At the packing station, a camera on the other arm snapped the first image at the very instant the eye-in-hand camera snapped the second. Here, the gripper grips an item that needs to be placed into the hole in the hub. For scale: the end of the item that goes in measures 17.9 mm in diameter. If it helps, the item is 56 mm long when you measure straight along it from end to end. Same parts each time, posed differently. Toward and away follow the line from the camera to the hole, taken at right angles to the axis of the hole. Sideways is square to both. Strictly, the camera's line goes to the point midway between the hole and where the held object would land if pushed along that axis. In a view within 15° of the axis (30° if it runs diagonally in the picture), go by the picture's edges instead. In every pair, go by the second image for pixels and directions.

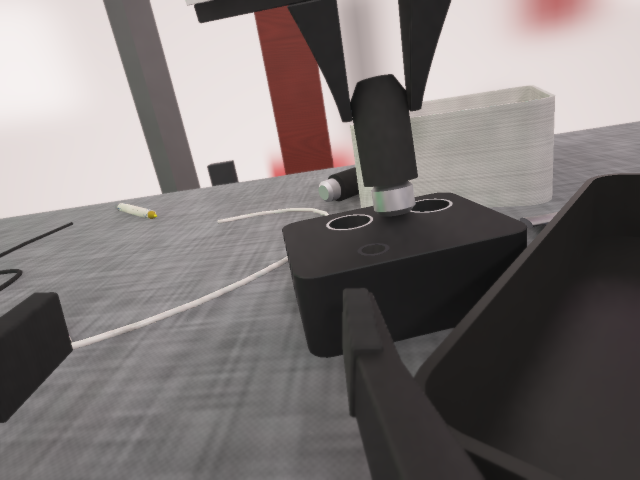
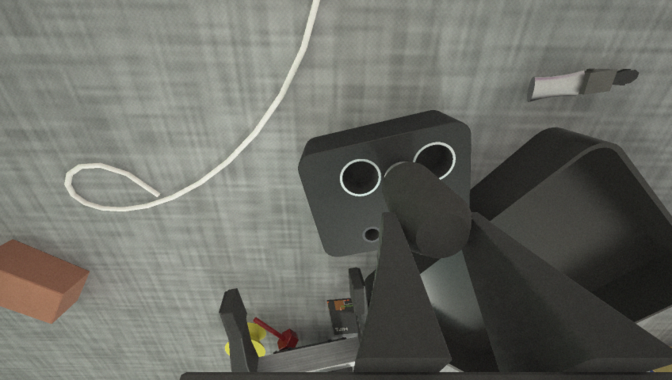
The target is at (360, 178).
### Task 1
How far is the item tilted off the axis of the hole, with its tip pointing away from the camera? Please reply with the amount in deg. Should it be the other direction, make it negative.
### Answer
7

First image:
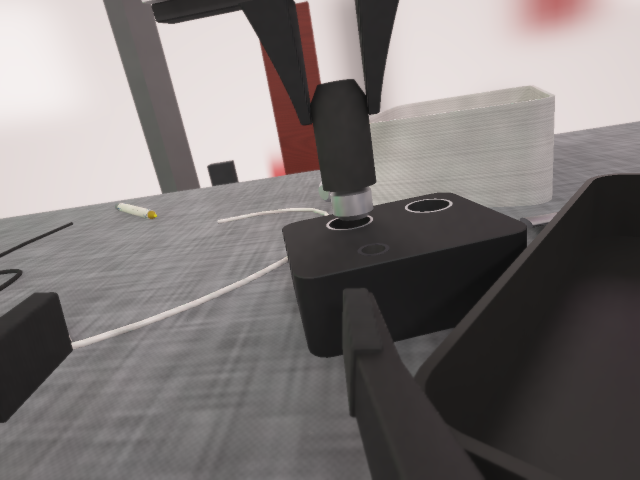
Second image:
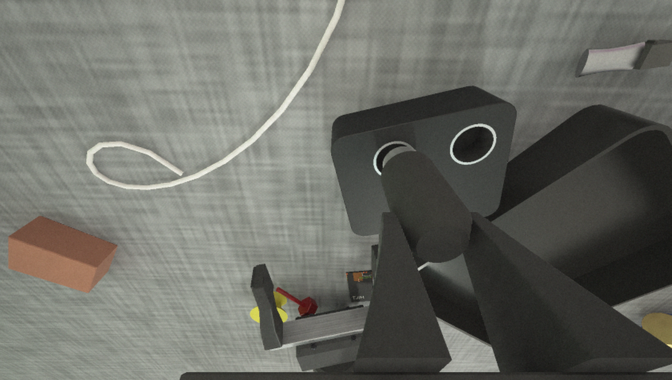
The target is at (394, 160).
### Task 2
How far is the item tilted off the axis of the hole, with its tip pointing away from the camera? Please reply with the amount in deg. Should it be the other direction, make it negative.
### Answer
2
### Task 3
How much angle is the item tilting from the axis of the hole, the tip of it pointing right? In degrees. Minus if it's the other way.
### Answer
-1

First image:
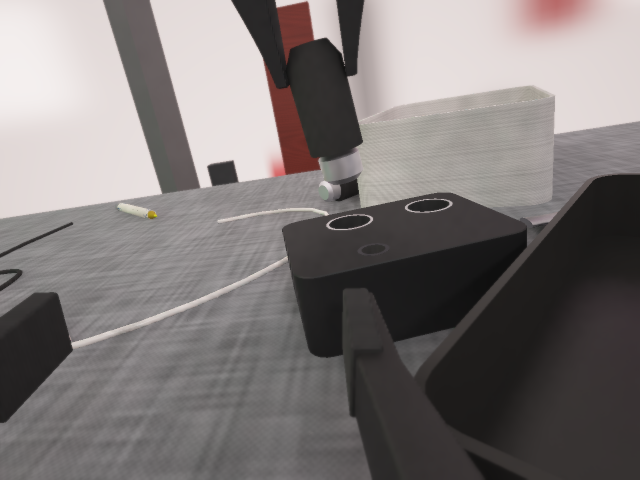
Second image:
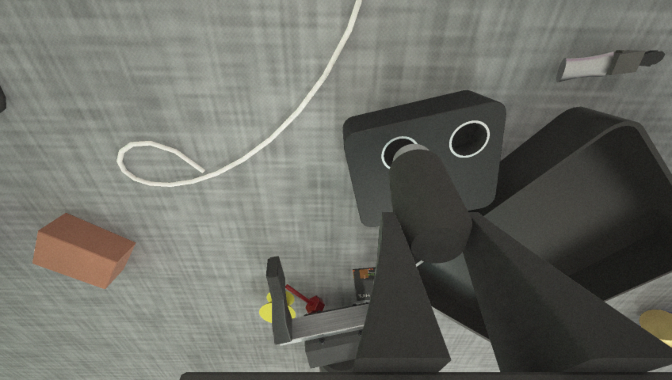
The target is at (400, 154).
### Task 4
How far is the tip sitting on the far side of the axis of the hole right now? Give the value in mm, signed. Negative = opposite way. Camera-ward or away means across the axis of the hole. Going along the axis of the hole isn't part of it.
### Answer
-4
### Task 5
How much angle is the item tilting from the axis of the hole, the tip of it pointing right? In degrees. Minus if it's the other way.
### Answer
7
